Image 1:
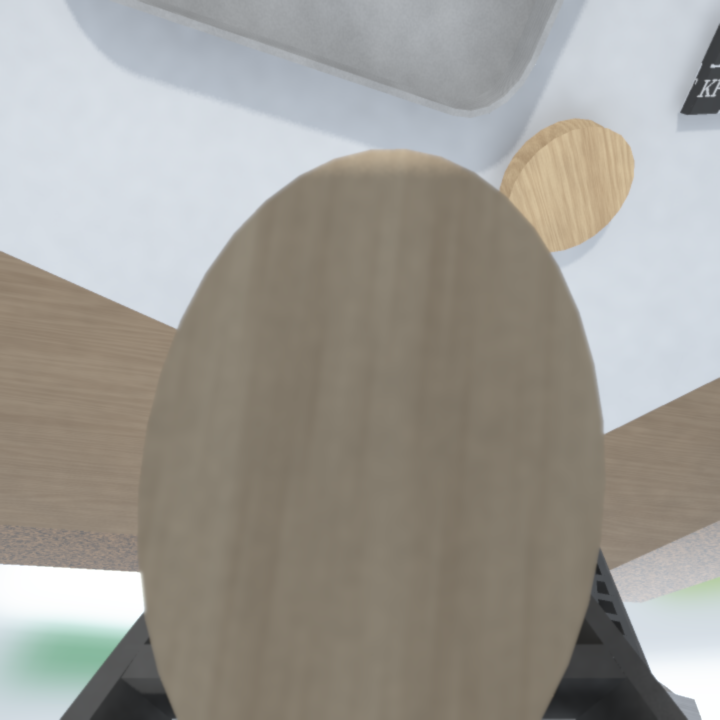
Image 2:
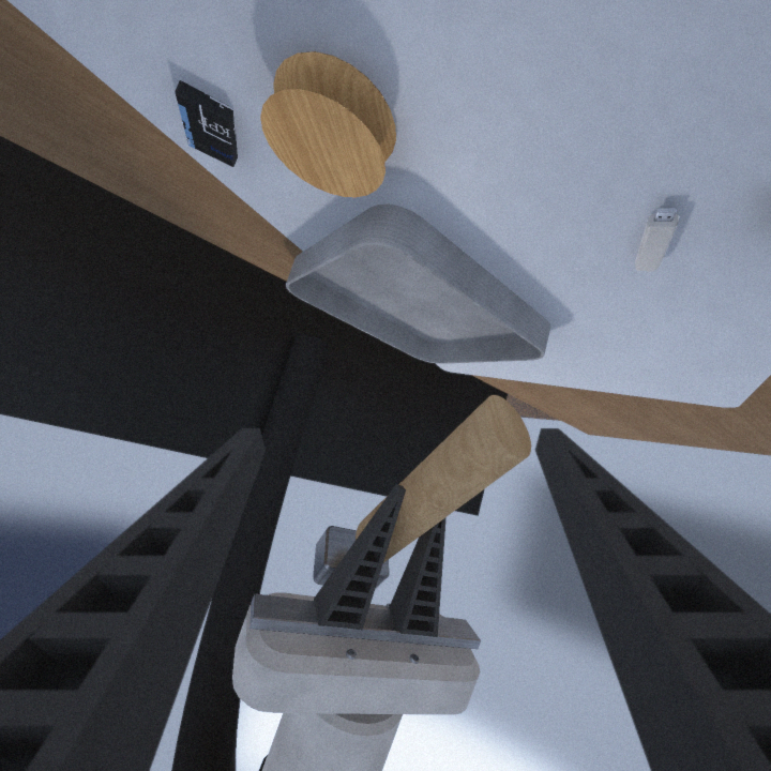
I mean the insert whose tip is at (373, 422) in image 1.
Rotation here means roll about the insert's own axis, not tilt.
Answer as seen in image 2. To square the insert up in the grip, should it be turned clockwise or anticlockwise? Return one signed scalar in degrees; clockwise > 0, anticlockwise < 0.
6
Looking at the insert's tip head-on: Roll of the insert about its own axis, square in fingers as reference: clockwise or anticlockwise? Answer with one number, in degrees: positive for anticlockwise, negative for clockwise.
6
